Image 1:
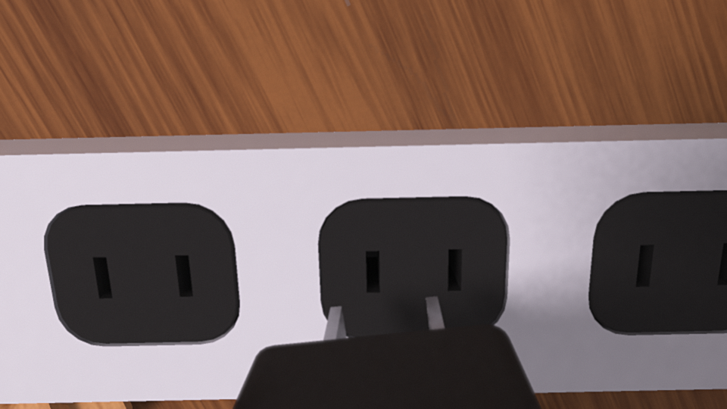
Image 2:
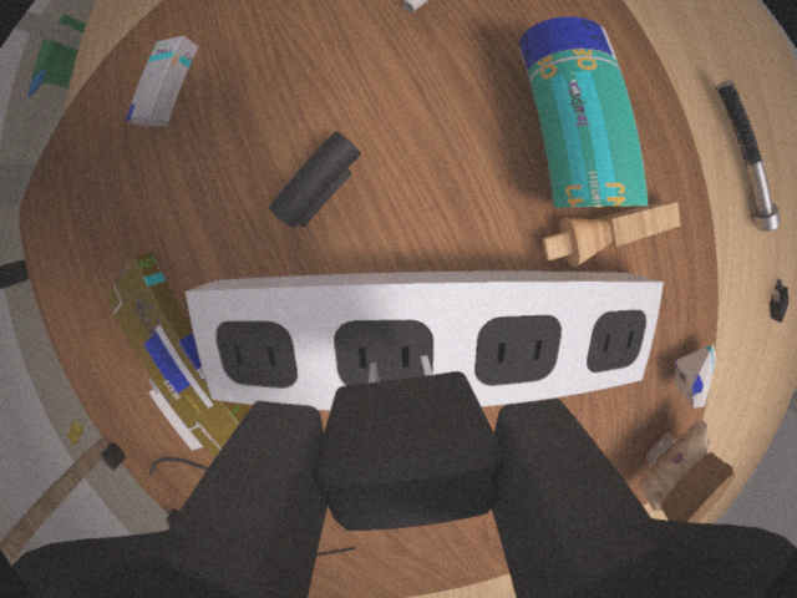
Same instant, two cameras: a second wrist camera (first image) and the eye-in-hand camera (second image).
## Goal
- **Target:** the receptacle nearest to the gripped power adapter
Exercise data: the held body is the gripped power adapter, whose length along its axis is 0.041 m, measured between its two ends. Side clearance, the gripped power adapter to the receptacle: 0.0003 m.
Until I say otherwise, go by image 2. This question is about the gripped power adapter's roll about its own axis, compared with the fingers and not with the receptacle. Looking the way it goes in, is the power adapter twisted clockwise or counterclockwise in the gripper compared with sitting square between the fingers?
It's twisted counterclockwise in the gripper.
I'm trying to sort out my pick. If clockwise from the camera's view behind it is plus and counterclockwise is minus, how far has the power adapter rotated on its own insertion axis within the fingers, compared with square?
-7°
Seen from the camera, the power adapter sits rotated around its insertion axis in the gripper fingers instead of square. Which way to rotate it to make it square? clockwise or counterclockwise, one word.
clockwise
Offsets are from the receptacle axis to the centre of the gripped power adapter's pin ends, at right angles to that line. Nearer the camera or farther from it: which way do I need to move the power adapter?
Farther from it.
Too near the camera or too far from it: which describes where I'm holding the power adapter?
Too near the camera.
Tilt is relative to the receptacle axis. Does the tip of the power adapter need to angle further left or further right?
Further right
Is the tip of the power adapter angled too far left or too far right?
Too far left
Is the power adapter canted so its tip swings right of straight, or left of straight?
Left
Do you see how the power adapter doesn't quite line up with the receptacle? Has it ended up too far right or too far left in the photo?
It's ended up too far right.
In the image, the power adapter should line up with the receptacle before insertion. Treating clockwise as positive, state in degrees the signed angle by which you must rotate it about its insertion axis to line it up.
+6°
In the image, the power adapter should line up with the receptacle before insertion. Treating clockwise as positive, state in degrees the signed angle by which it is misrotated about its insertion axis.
-6°
